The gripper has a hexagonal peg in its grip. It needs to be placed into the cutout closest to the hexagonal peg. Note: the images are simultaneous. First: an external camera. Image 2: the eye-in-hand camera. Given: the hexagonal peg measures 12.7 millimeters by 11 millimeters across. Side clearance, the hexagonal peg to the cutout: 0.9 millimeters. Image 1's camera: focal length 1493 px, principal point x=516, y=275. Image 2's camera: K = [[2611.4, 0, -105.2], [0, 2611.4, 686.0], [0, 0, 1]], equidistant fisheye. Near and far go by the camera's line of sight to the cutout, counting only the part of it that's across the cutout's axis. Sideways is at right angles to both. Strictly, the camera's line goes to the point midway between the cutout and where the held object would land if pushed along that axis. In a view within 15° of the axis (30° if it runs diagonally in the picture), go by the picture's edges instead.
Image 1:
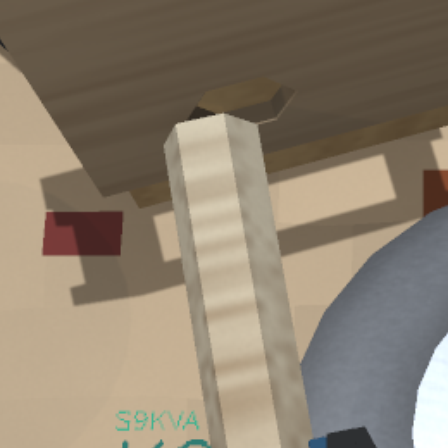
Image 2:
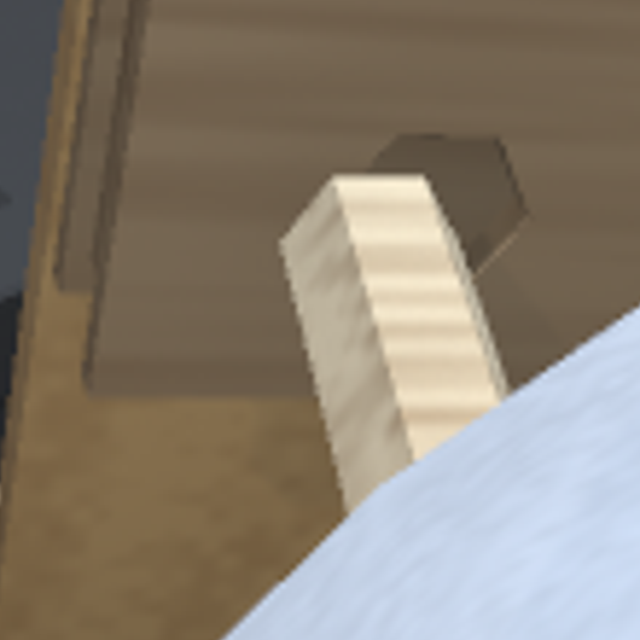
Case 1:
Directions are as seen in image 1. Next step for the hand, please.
Tilt the hexagonal peg's tail end 5° right, pivoting on its leading end. Turn it 5° clockwise, as seen from its tail end. Shift the hexagonal peg 5 mm right and 1 mm to the near side. Then slide it straight in.
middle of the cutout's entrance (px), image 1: x=242, y=106
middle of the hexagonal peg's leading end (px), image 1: x=210, y=134
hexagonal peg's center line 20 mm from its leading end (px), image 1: x=234, y=275
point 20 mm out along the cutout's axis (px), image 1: x=279, y=241
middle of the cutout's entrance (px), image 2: x=431, y=214
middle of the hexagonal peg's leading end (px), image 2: x=370, y=242
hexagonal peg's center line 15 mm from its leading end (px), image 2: x=408, y=373
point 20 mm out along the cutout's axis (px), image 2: x=514, y=385
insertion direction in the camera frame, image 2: [-0.11, -0.69, 0.72]
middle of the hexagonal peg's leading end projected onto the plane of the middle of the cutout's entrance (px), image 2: x=361, y=223
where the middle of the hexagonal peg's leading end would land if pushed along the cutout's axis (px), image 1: x=206, y=118
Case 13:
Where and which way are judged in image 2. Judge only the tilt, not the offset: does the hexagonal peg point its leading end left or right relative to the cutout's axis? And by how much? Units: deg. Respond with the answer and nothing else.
right, 4°
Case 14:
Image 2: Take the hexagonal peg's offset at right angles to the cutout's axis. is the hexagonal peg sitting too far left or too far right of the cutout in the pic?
too far left
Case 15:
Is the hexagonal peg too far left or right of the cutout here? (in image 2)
left
